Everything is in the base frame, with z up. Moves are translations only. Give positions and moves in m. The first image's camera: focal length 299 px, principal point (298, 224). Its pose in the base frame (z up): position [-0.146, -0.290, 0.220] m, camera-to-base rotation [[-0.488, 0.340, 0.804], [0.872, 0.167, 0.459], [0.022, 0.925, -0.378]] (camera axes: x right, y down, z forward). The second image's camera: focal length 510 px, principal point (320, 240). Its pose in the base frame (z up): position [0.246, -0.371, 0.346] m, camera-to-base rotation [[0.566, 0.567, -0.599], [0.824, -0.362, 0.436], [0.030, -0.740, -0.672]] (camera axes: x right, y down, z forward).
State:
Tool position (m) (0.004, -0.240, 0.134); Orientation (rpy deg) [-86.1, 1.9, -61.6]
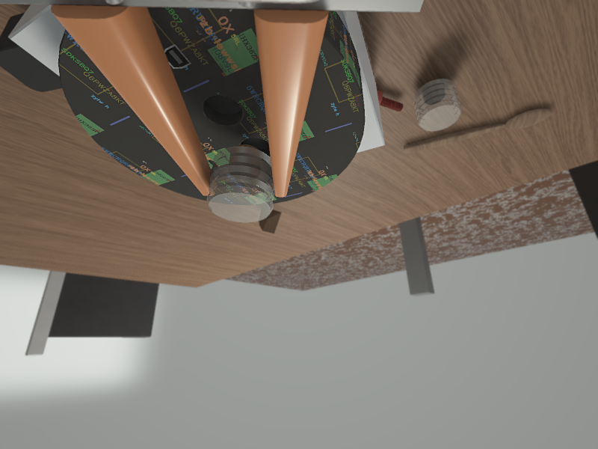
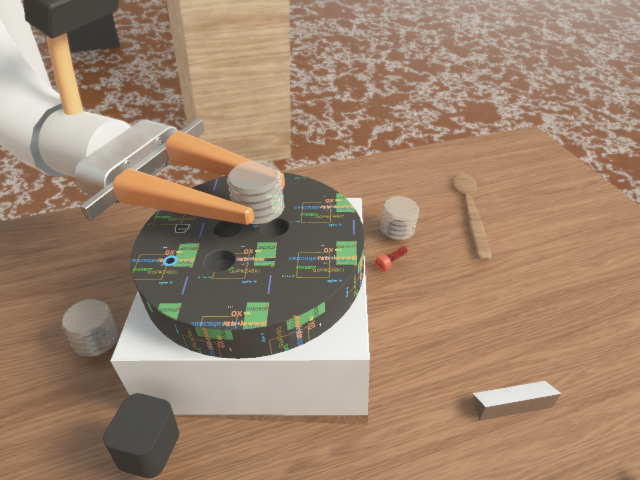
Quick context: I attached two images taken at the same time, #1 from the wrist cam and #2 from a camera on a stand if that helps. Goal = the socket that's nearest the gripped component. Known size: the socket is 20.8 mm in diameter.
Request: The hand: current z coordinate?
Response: 0.134

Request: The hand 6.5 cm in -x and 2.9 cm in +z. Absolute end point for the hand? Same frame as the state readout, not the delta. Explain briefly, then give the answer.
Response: Now at (0.004, -0.240, 0.134)
Move by (-0.065, 0.000, 0.029)
x: 0.004 - 0.065 = -0.061
y: -0.240 + 0.000 = -0.240
z: 0.134 + 0.029 = 0.163
Final answer: (-0.061, -0.240, 0.163)

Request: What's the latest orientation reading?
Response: [-86.1, 1.9, -61.6]

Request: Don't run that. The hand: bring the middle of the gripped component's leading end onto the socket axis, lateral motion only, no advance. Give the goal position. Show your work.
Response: Now at (0.004, -0.240, 0.134)
Move by (0.004, 0.007, 0.001)
x: 0.004 + 0.004 = 0.008
y: -0.240 + 0.007 = -0.233
z: 0.134 + 0.001 = 0.135
Final answer: (0.008, -0.233, 0.135)
